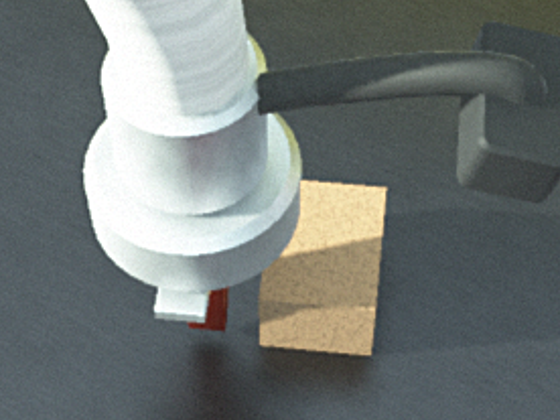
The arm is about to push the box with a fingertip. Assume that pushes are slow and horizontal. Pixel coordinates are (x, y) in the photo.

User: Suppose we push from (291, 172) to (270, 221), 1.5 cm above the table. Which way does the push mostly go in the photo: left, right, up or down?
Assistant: down

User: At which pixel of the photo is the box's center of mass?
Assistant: (323, 266)

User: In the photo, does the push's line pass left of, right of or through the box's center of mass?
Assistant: Left of it

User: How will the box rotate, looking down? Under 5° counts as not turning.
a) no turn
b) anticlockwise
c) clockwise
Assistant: b
